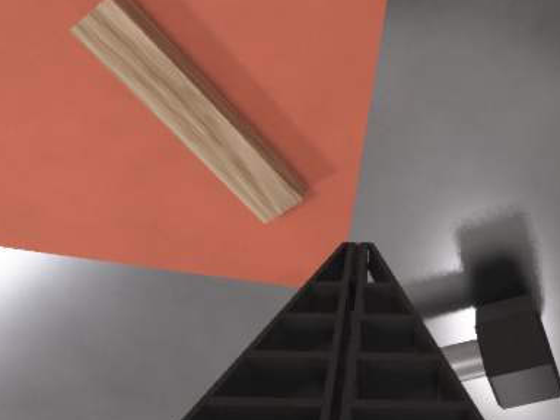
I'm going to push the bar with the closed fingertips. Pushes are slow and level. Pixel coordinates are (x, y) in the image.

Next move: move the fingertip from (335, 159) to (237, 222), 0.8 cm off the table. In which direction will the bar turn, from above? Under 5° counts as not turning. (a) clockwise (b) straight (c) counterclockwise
a

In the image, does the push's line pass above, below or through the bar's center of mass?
Below it

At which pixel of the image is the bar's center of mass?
(199, 115)

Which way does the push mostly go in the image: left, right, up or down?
left
